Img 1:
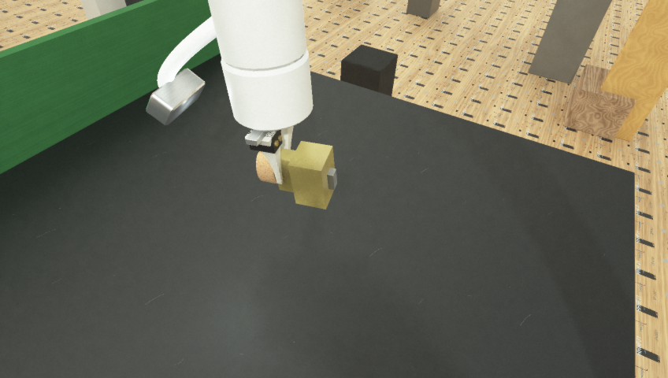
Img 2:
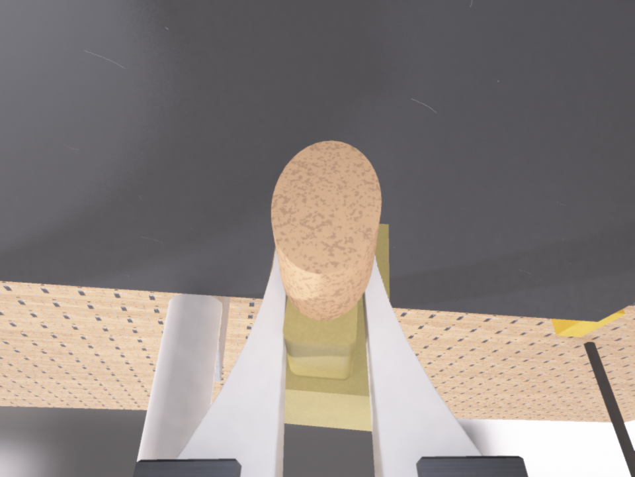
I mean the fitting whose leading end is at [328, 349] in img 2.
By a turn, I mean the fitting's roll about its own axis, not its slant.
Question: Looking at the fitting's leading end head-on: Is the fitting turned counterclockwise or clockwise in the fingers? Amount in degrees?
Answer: counterclockwise, 5.5 degrees
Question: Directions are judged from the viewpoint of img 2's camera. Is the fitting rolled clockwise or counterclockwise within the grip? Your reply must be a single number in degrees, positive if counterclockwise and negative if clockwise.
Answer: -5.5
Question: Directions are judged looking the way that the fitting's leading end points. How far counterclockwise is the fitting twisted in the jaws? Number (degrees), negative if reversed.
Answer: -5.5
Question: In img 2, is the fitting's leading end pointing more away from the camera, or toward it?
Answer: away
